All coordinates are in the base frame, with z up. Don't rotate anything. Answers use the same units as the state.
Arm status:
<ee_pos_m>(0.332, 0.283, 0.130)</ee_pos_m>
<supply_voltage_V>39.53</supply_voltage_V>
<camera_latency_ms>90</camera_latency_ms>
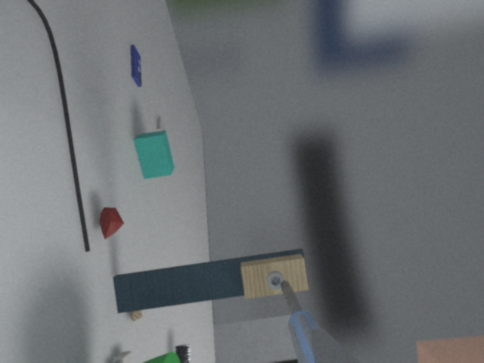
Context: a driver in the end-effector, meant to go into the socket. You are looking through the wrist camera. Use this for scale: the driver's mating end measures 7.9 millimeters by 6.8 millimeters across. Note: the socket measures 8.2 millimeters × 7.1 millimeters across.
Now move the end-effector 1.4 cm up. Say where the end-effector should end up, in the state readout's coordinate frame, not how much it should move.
(0.332, 0.283, 0.144)
